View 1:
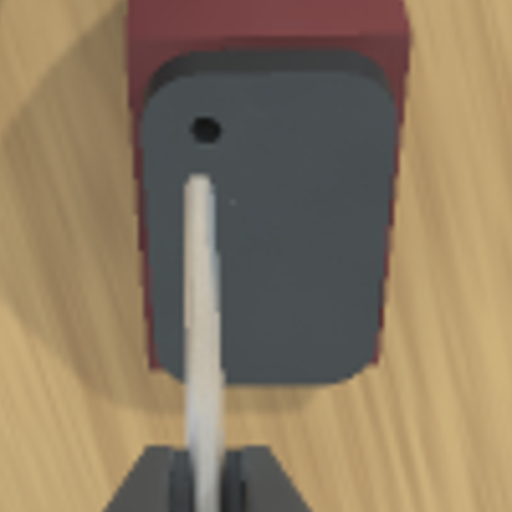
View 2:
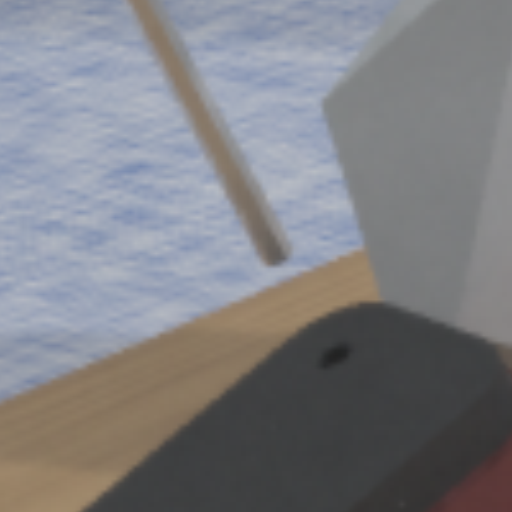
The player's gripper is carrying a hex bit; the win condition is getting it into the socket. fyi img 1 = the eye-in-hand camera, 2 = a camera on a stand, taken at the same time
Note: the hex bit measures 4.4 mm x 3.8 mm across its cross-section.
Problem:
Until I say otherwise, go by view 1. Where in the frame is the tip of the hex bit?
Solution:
[198, 186]

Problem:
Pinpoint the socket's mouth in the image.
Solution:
[205, 132]

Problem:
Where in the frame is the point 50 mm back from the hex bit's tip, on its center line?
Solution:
[205, 432]

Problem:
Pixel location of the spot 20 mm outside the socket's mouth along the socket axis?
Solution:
[205, 206]

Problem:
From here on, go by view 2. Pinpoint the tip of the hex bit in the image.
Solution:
[279, 257]

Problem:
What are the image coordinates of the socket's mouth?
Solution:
[333, 354]

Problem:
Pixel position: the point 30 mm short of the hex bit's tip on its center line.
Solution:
[179, 71]

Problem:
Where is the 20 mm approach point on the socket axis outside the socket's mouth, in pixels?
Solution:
[265, 231]

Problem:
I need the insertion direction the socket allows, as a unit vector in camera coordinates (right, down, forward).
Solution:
[0.45, 0.82, 0.37]

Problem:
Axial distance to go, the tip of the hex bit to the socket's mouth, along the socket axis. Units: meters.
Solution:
0.0153 m

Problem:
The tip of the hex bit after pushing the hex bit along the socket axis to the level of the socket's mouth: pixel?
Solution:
[330, 351]

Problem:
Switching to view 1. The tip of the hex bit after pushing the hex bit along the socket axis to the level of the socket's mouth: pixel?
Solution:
[199, 130]

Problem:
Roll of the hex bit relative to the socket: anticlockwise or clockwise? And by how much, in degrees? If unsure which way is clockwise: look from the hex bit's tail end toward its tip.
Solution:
Can't tell exactly from this view: probably between 30° clockwise and 13° anticlockwise. I'd look again from closer, or from another side.

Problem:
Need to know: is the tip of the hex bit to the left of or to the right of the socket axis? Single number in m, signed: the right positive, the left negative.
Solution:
-0.0011

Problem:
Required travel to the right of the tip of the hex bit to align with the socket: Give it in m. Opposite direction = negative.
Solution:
0.0011
